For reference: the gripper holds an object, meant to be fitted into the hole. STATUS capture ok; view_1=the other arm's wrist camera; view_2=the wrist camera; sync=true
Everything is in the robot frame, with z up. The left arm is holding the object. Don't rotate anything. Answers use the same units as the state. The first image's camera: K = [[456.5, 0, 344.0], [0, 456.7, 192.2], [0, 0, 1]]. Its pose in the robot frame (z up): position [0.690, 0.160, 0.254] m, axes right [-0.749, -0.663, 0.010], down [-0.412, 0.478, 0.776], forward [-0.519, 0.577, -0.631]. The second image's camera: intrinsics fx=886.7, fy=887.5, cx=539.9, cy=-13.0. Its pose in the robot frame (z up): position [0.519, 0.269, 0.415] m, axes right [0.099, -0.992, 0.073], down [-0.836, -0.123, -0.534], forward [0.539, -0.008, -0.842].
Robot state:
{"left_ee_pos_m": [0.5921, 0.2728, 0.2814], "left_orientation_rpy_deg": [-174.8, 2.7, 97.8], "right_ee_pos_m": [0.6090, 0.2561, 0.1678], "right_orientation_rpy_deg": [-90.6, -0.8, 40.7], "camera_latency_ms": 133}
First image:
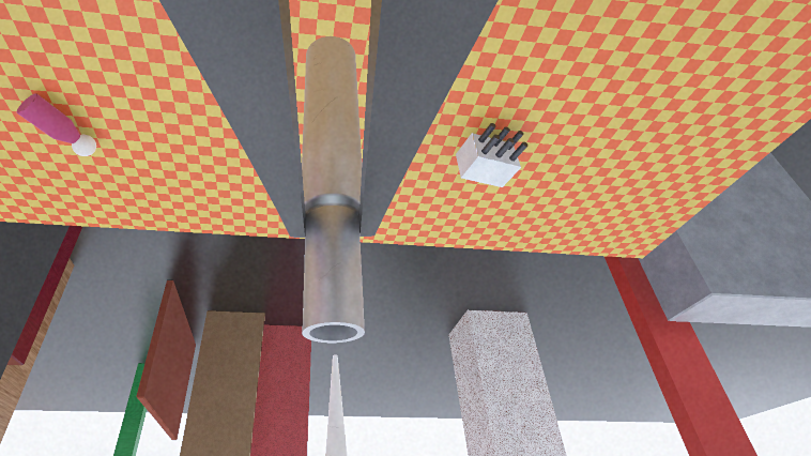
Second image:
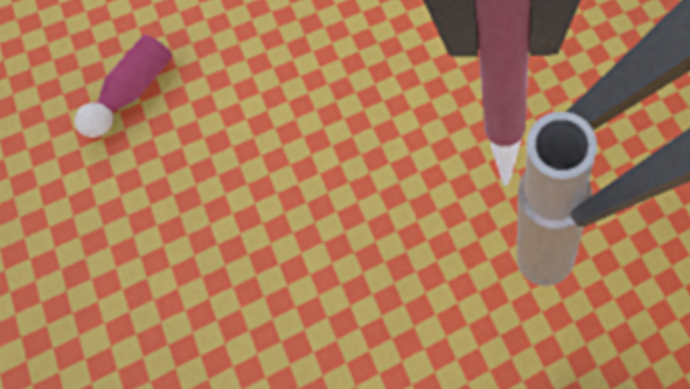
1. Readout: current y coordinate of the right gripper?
0.2561
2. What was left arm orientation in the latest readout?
[-174.8, 2.7, 97.8]
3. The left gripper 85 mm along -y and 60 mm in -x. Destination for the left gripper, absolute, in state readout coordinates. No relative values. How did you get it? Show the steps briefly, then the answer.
Now at [0.5921, 0.2728, 0.2814]
Move by [-0.0600, -0.0850, 0.0000]
x: 0.5921 - 0.0600 = 0.5321
y: 0.2728 - 0.0850 = 0.1878
z: 0.2814 + 0.0000 = 0.2814
So: [0.5321, 0.1878, 0.2814]
